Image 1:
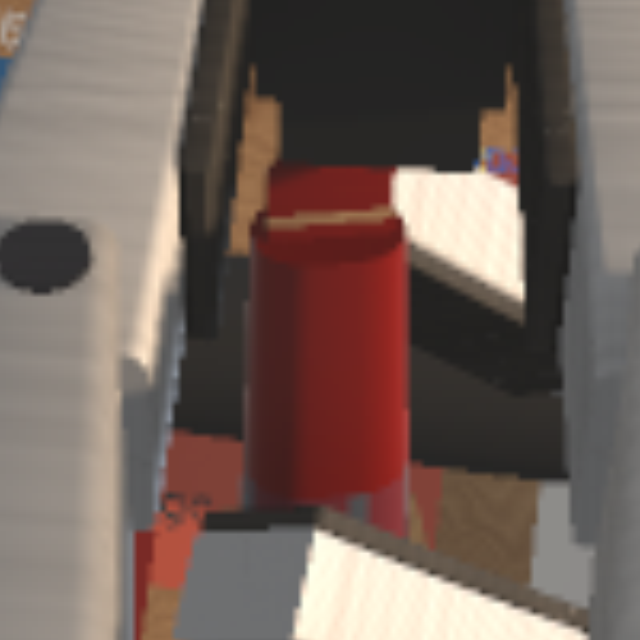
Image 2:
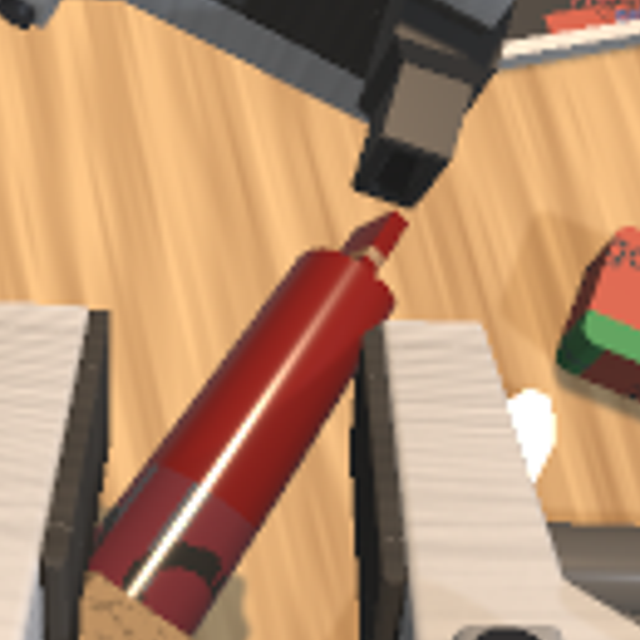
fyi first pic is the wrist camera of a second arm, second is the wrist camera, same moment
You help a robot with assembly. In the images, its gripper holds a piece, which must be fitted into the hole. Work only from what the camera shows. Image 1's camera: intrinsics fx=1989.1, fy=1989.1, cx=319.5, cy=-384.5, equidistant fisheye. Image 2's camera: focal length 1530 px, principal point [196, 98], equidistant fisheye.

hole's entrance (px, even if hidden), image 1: [380, 138]
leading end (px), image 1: [328, 159]
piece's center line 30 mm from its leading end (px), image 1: [325, 458]
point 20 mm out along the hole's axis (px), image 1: [375, 300]
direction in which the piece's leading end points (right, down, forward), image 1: [0.01, -0.95, -0.33]
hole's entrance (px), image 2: [398, 177]
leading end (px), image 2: [383, 225]
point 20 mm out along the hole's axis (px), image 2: [333, 392]
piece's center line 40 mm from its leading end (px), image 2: [127, 604]
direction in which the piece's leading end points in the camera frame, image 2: [0.55, -0.74, 0.37]
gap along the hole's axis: 3.2 mm
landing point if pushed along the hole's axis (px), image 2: [392, 192]
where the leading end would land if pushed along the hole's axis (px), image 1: [328, 131]

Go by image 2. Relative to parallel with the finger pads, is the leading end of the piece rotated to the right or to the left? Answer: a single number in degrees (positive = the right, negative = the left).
31

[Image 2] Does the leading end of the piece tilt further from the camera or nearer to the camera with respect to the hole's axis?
further

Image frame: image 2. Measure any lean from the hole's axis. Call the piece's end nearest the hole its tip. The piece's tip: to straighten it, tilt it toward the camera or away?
Toward, by 3°.

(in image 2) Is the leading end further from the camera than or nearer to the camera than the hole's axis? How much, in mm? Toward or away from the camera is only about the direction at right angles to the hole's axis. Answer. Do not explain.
further, 3.8 mm

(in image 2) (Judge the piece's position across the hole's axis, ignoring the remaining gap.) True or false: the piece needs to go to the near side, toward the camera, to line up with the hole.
True

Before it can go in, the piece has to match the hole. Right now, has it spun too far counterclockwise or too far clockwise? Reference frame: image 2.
clockwise

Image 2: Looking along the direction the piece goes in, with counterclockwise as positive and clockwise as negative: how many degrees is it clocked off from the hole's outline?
-12°

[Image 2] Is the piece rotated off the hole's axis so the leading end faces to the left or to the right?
right

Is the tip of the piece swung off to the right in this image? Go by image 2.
Yes.
